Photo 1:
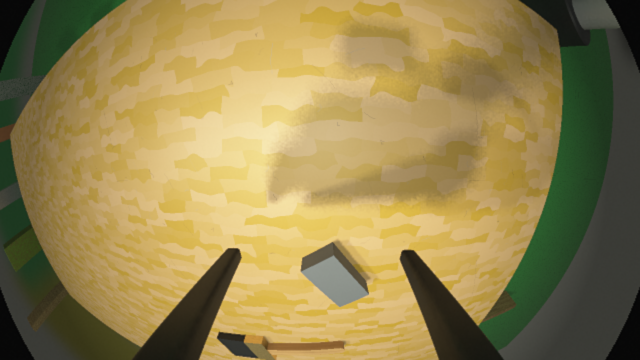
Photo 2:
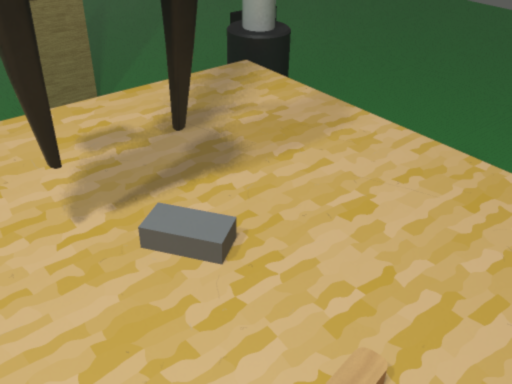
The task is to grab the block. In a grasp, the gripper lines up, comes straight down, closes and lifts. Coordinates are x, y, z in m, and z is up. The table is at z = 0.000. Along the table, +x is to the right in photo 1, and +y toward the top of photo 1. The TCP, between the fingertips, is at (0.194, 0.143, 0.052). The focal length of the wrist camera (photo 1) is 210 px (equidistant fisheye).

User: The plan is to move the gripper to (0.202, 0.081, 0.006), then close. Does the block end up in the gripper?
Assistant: Yes.

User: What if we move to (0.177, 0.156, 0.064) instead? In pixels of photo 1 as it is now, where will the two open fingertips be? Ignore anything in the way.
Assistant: (197, 243) and (377, 251)

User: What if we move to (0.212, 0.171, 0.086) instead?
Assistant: (243, 255) and (479, 246)

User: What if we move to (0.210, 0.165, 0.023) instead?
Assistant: (275, 194) and (414, 195)

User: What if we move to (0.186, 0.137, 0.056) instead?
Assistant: (227, 264) and (386, 269)
